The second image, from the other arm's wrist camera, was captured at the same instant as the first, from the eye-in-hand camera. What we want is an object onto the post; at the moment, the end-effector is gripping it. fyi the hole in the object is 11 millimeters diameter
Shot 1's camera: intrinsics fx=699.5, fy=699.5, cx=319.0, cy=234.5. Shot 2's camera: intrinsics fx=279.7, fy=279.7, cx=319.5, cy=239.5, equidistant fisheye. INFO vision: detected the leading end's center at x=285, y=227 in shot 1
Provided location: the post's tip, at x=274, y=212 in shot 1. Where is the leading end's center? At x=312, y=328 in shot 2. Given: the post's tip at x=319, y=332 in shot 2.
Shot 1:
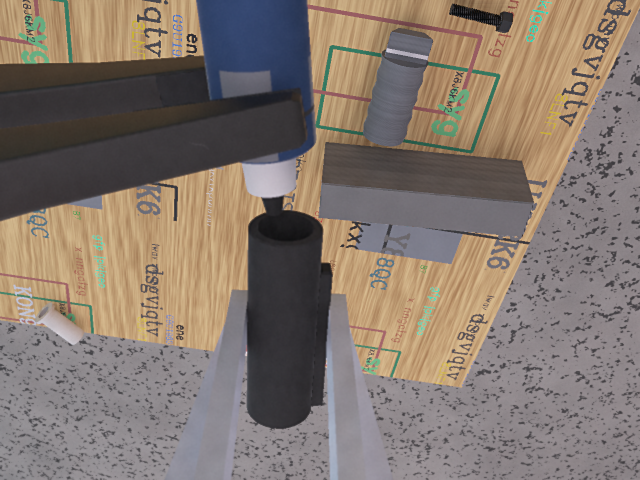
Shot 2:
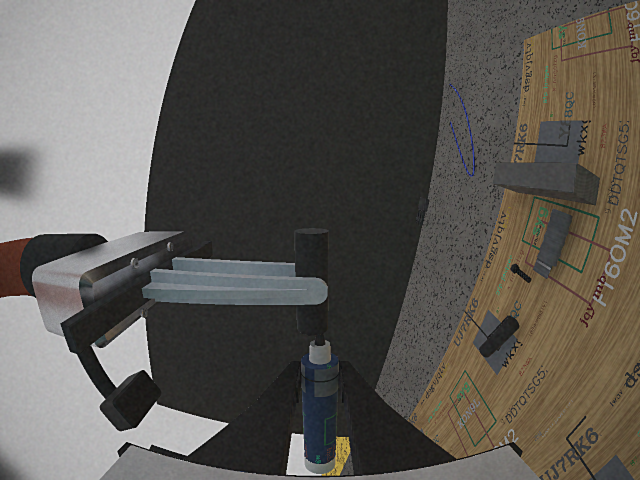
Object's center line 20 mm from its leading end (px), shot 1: x=282, y=310
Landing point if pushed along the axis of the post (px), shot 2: x=312, y=330
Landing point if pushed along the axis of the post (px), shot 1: x=285, y=220
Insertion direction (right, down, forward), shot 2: [0.00, 1.00, 0.08]
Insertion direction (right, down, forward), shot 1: [-0.06, -0.86, -0.50]
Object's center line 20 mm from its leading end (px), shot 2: x=312, y=289
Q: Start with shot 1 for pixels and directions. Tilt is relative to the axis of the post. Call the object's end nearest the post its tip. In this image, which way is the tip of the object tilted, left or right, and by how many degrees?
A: Right, 6.7 degrees
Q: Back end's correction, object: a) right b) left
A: a
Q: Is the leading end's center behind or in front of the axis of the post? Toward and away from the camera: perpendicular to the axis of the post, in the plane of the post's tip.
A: In front
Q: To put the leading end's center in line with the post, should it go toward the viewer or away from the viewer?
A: Away
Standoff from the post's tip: 1.5 mm
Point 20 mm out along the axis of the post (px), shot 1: x=283, y=295
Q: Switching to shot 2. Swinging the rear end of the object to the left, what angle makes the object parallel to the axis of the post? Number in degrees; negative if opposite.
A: -0.1
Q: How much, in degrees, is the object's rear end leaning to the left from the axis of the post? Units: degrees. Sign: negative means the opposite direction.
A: 0.1
